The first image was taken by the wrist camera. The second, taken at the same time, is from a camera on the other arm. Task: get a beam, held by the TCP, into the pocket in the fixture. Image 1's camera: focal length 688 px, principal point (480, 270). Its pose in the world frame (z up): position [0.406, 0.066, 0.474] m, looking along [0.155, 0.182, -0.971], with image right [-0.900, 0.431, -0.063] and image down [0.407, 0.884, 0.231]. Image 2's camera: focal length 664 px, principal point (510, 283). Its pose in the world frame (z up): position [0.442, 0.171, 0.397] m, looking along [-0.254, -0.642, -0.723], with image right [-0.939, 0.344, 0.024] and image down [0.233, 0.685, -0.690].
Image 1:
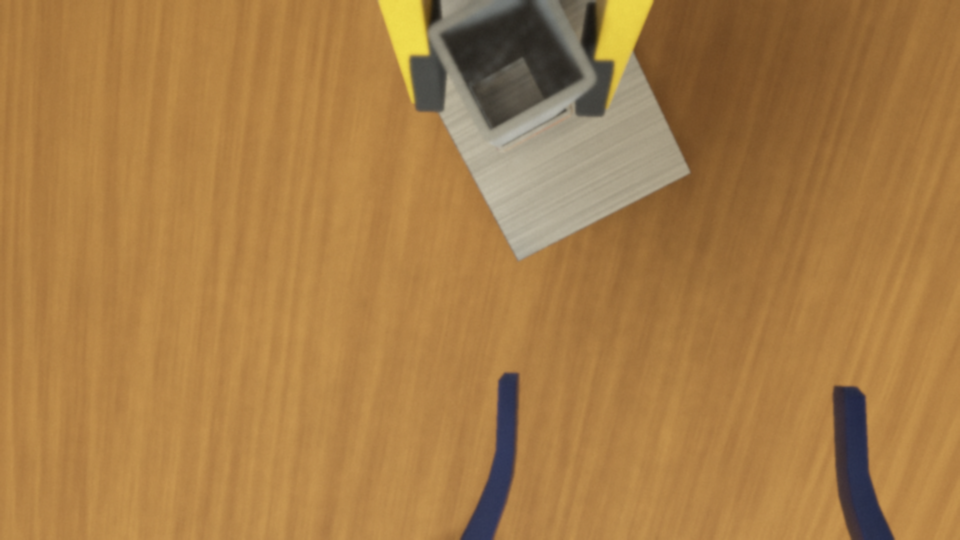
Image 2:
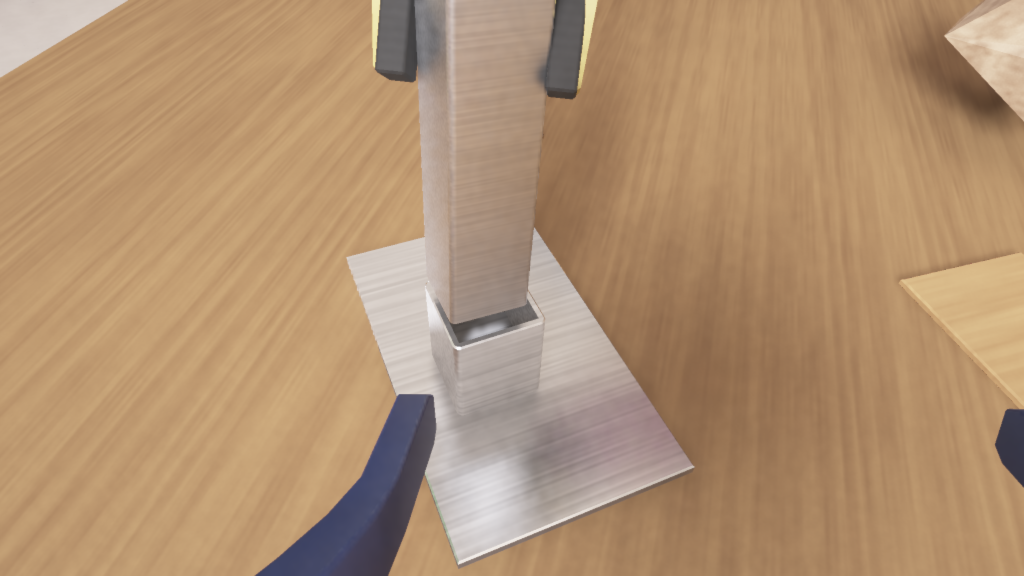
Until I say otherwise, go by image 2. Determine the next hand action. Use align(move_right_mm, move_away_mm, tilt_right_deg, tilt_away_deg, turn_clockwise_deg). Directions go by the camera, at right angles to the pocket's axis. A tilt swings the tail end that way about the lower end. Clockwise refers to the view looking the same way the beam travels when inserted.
align(2.0, 0.9, -2, -4, 0)
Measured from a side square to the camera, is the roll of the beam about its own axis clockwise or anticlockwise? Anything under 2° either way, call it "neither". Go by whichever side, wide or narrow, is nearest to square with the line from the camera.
Anticlockwise
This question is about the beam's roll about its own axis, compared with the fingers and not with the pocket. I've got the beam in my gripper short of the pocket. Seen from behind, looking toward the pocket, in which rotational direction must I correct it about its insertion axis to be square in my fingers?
Clockwise
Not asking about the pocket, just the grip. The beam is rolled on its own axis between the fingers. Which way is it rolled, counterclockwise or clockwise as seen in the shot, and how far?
Counterclockwise, 30°
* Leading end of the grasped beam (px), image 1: (510, 99)
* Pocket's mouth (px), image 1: (517, 95)
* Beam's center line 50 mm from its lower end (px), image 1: (510, 81)
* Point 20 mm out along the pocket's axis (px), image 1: (516, 94)
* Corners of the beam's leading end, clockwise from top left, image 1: (461, 85), (525, 49), (558, 114), (495, 148)
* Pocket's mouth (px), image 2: (484, 300)
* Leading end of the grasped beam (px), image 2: (475, 287)
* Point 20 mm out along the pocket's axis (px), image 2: (483, 243)
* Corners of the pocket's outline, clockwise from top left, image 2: (431, 283), (506, 262), (538, 318), (459, 343)
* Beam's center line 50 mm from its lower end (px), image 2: (480, 104)
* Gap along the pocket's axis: 5.8 mm
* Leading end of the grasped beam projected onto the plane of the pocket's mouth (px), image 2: (476, 303)
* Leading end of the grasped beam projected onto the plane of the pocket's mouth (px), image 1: (510, 99)
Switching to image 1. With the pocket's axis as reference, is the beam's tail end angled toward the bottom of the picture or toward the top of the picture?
Up
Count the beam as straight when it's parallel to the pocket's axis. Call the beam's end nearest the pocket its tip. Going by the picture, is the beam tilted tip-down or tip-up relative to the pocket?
tip-down
